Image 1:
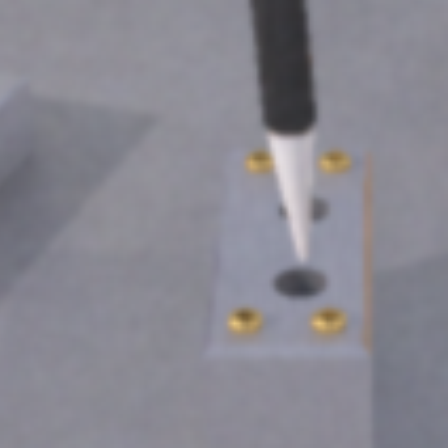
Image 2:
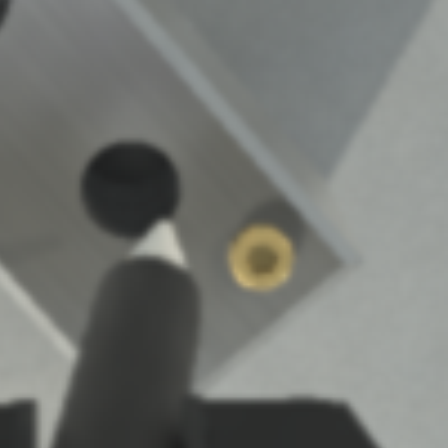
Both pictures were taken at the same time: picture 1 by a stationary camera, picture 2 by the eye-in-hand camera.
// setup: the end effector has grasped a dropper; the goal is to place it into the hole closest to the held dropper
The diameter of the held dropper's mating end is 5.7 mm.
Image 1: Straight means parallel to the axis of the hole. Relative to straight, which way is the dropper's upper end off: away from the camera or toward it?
Its upper end is off away from the camera.
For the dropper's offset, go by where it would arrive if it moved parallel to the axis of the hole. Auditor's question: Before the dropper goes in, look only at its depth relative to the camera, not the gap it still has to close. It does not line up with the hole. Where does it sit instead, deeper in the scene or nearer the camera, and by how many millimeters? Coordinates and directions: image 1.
Nearer the camera, 2.6 mm
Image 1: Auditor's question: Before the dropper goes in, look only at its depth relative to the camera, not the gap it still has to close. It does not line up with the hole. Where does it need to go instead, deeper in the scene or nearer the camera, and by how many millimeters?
Deeper in the scene, 2.6 mm
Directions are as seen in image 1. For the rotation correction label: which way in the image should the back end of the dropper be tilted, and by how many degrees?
Right, 4°
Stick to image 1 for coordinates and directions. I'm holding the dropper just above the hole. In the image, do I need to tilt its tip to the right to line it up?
No
